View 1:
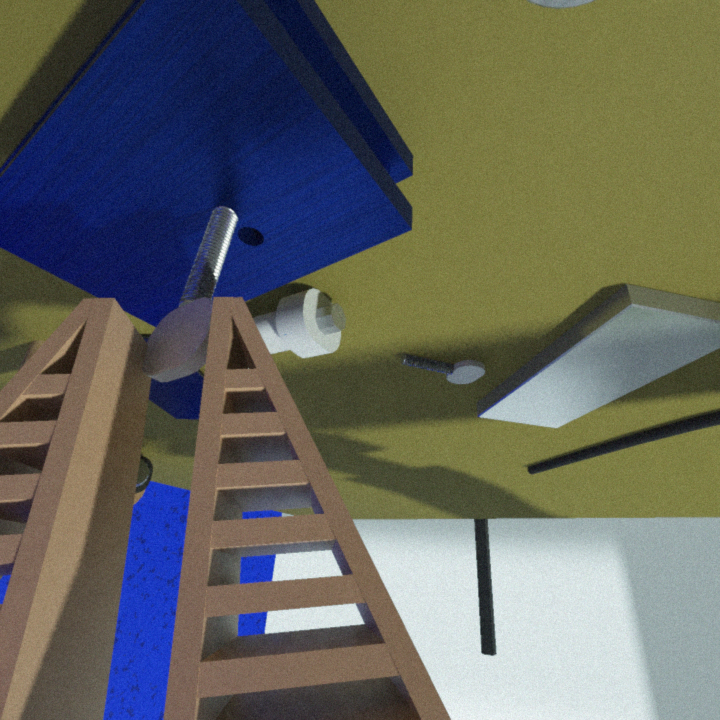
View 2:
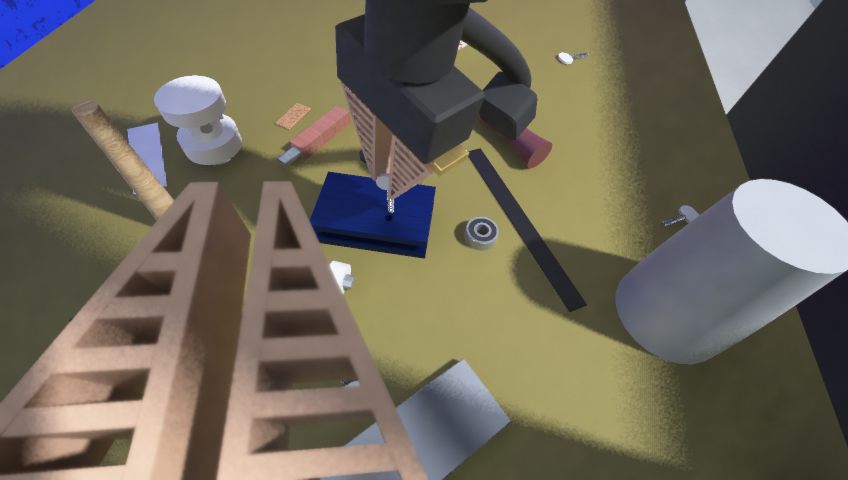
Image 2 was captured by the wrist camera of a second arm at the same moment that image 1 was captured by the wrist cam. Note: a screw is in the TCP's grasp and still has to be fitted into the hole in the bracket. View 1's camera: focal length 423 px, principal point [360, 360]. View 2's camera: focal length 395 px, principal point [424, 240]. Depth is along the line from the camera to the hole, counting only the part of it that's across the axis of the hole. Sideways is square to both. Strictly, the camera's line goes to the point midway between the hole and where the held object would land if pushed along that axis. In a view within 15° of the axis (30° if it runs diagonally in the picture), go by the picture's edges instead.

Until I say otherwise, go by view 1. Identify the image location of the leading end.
[225, 215]

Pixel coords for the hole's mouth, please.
[250, 236]

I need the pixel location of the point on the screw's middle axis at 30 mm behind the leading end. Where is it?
[182, 339]

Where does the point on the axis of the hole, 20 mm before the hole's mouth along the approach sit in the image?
[231, 313]

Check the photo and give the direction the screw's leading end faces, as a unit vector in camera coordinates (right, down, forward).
[0.09, -0.87, 0.48]

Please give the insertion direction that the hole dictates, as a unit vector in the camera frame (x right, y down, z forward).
[0.07, -0.88, 0.46]

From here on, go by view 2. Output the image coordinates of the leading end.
[390, 210]

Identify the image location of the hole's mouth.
[388, 217]

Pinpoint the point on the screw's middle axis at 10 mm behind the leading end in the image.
[390, 201]

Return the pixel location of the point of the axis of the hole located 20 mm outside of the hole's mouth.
[388, 200]

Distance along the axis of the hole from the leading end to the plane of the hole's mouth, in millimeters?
0 mm

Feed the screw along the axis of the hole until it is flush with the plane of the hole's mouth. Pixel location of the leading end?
[390, 210]

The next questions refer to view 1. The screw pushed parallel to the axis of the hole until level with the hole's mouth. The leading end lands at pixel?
[225, 214]

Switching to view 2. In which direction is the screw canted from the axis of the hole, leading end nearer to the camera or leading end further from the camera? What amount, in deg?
nearer, 2°

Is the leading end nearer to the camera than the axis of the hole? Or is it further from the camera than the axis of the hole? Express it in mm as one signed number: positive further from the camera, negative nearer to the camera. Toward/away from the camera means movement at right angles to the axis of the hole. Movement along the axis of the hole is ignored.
7

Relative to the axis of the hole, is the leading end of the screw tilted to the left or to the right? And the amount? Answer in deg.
0°

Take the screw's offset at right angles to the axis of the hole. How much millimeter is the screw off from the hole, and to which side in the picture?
2 mm to the right

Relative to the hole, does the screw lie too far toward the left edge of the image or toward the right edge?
It lies too far toward the right edge.

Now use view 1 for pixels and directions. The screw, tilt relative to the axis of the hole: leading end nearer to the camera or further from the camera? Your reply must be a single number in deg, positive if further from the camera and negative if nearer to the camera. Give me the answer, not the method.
0

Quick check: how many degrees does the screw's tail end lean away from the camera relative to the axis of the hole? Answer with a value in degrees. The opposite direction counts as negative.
0

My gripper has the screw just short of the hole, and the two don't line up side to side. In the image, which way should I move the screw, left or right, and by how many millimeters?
Right, 6 mm

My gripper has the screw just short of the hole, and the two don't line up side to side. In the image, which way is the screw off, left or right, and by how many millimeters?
Left, 6 mm
